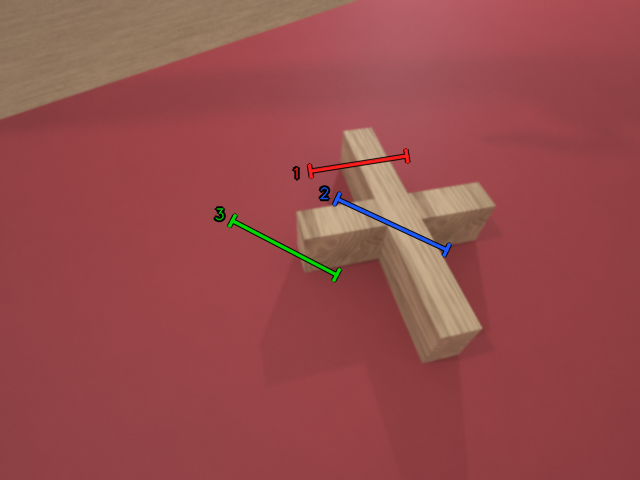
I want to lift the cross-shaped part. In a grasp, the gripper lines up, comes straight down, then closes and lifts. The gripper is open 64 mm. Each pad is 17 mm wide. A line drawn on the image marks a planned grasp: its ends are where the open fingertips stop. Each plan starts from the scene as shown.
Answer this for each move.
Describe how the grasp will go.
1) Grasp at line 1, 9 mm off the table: It's held firmly, and lifts cleanly.
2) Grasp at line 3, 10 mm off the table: It slips out as the fingers close.
